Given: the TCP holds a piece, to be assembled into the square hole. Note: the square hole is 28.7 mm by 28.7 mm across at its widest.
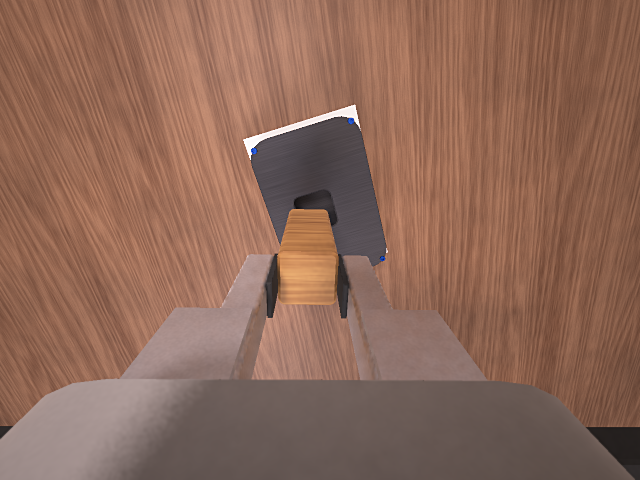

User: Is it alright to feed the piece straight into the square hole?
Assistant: No. Roll the piece 17° counterclockwise, as seen from its tail end. Shift the piece 6.2 mm right and 1.6 mm closer to the camera. Then slide it straight in.
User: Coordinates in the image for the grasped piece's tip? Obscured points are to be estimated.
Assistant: (308, 227)
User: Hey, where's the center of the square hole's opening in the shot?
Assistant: (315, 211)
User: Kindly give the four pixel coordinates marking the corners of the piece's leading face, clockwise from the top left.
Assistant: (291, 210), (326, 210), (325, 243), (291, 243)
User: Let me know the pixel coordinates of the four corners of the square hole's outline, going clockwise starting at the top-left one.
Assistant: (292, 199), (328, 188), (338, 223), (303, 234)
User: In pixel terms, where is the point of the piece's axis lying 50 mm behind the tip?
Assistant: (308, 258)
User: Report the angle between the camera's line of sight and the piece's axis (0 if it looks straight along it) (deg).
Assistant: 18°
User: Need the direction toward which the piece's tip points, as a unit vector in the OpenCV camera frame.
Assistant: [-0.01, -0.33, 0.94]
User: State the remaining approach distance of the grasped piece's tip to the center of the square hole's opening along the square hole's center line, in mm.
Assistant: Unclear from nearly end-on: about 27 to 50 mm. A side view would help.
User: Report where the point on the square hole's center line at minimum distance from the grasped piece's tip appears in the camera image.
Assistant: (317, 224)
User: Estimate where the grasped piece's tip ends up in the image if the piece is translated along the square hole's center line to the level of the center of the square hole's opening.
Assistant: (308, 214)
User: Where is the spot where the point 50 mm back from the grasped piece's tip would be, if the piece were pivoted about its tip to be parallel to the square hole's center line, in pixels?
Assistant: (309, 258)
